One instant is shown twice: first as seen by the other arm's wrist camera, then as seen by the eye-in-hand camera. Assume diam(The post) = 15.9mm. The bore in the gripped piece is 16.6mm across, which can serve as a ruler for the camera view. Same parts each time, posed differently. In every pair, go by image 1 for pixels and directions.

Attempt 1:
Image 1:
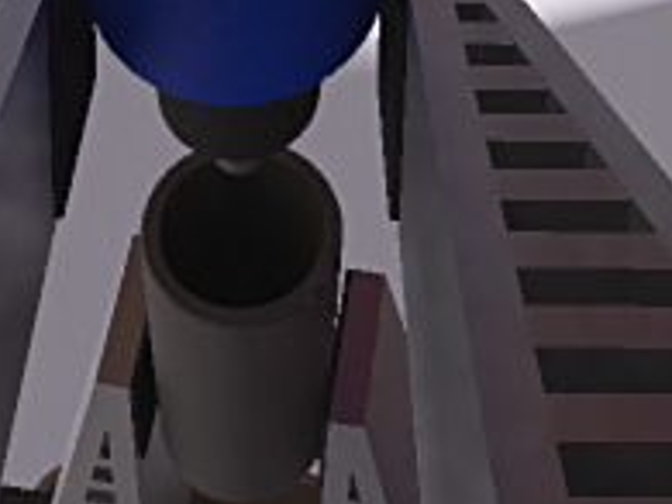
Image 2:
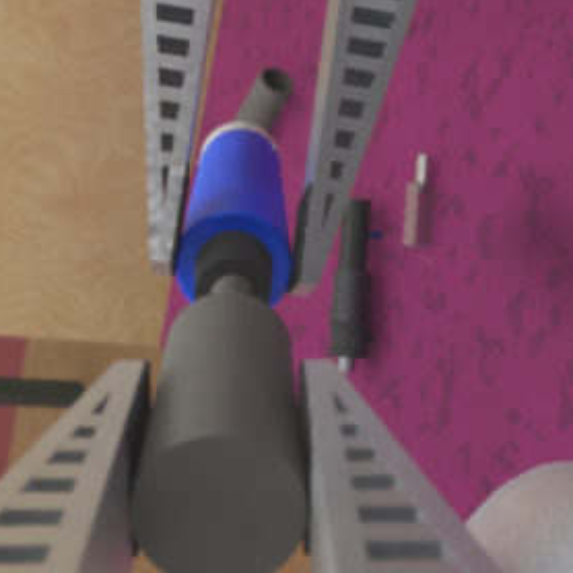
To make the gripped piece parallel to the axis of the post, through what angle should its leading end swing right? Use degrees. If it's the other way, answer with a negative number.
0.0
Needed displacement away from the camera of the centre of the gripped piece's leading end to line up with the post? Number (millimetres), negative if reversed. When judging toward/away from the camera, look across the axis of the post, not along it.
0.0
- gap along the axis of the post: 15.1 mm

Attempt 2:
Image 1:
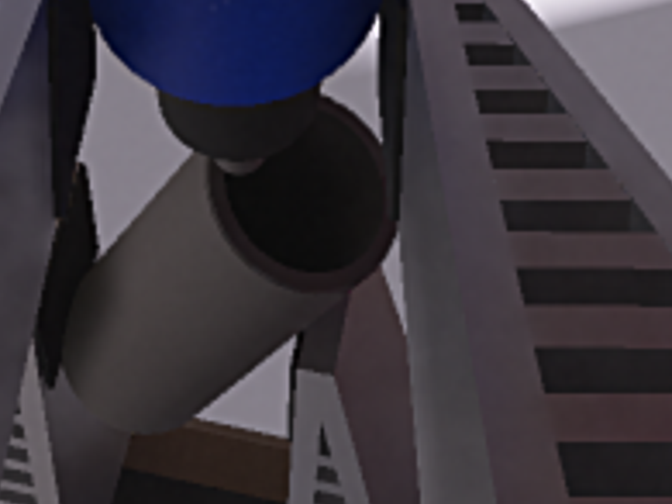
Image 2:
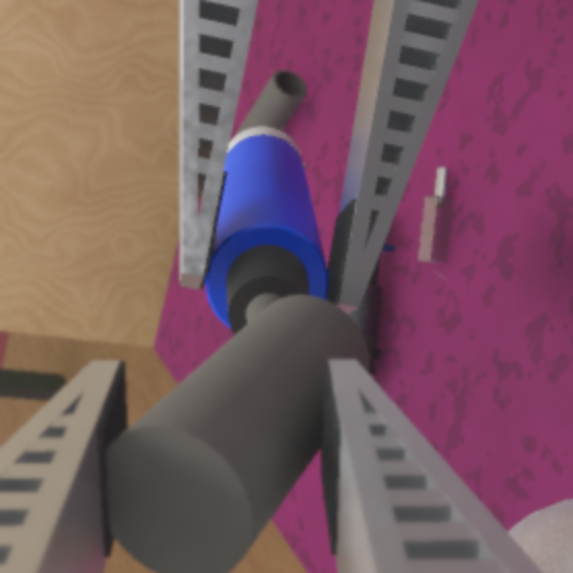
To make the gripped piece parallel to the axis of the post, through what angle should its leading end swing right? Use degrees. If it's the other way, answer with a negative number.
-22.1
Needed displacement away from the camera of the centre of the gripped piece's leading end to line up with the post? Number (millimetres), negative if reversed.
0.8
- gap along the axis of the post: 5.2 mm

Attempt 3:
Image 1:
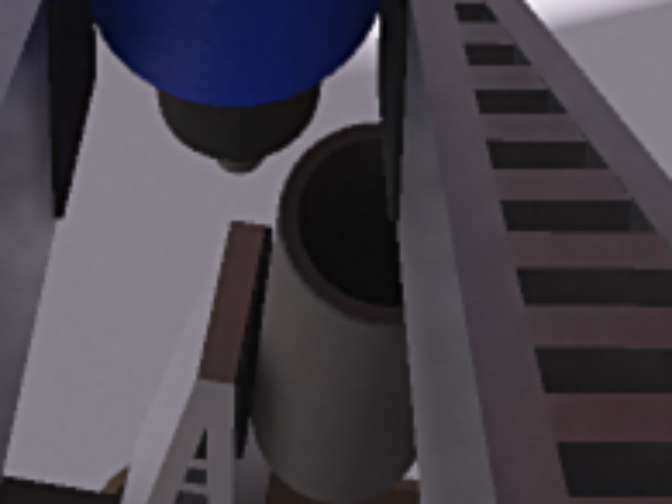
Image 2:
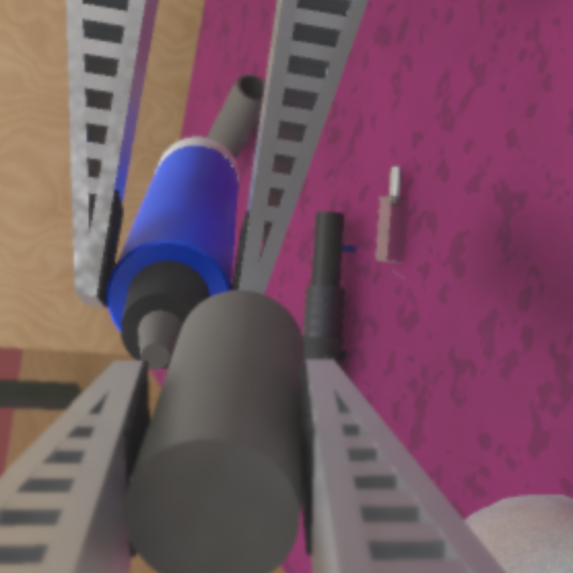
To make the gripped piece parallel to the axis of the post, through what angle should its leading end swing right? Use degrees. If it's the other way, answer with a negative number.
-3.3
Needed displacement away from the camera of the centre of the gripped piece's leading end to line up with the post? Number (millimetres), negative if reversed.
4.5
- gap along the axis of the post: 3.2 mm

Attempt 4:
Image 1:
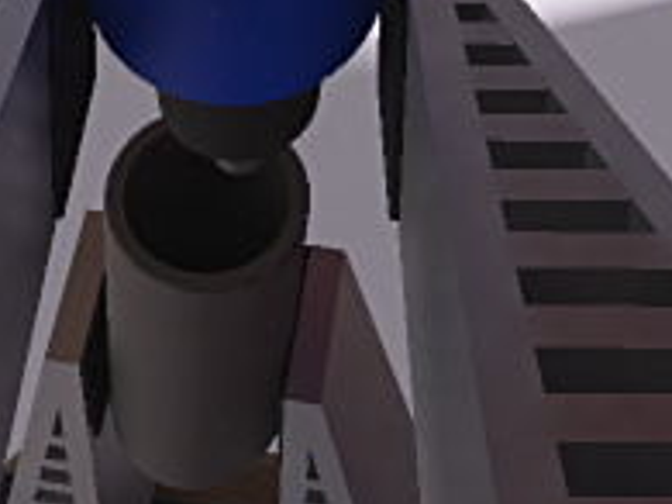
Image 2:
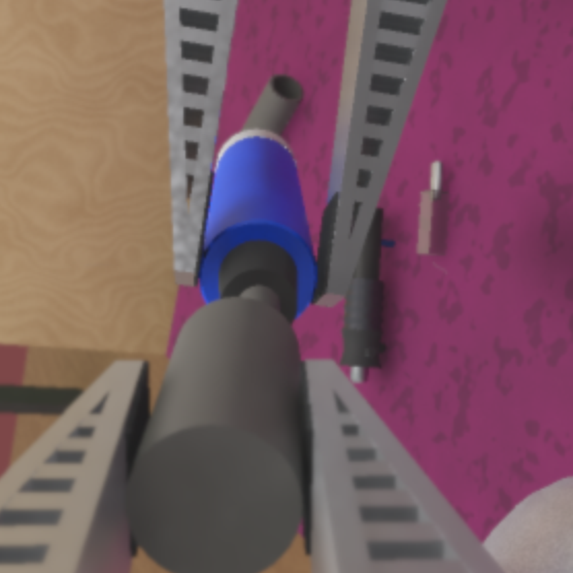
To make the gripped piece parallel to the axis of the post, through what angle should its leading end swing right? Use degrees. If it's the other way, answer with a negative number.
-2.9
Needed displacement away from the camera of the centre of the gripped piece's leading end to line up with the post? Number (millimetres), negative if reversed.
-1.5
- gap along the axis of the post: 10.6 mm
